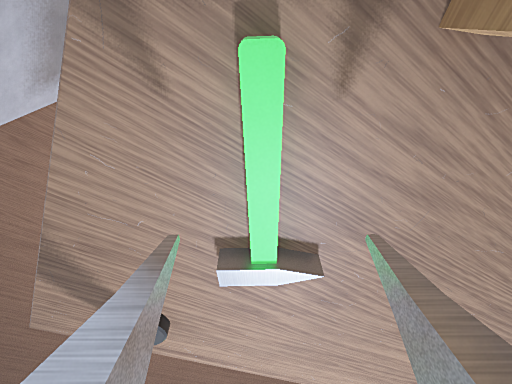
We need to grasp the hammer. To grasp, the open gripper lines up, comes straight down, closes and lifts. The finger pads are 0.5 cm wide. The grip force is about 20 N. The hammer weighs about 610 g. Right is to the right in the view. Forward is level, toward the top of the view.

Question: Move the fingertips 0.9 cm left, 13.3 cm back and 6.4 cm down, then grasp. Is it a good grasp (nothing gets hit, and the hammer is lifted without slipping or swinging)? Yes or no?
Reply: No
